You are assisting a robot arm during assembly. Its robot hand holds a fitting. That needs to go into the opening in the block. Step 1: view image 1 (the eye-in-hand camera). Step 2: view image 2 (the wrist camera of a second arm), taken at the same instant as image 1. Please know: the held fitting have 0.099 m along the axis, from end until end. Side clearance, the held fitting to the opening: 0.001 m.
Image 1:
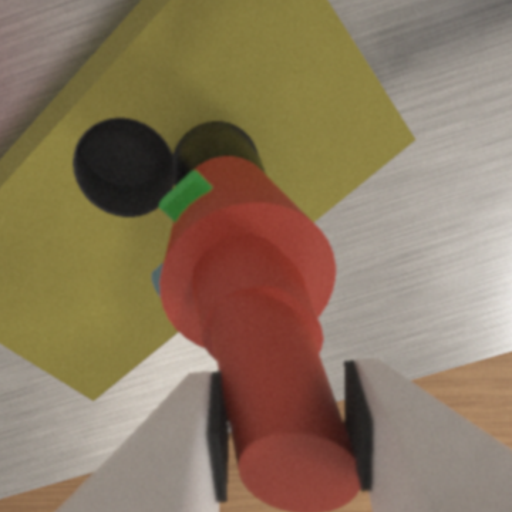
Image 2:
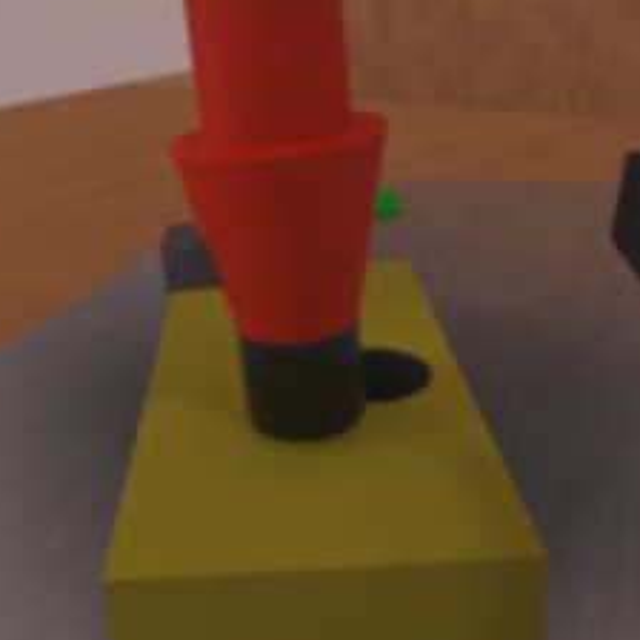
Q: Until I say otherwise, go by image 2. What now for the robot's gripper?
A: Shift the fitting 12.1 mm right and 18.3 mm to the far side. Then push it straight in.
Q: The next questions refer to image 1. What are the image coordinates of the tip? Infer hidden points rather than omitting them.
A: (215, 164)
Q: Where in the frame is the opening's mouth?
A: (125, 170)
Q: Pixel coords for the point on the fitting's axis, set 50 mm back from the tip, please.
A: (249, 285)
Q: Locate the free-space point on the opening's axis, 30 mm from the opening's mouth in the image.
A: (126, 235)
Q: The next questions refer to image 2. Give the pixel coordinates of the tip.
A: (306, 412)
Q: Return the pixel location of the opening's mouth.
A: (369, 373)
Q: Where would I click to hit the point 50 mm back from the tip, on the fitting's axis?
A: (277, 136)
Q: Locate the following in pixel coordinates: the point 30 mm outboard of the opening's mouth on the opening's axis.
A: (363, 228)
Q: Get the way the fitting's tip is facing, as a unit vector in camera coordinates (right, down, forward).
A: [0.13, 0.92, 0.38]
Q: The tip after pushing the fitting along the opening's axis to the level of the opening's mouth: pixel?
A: (307, 422)
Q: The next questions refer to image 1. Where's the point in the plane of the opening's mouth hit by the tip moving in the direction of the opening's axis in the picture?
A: (214, 160)
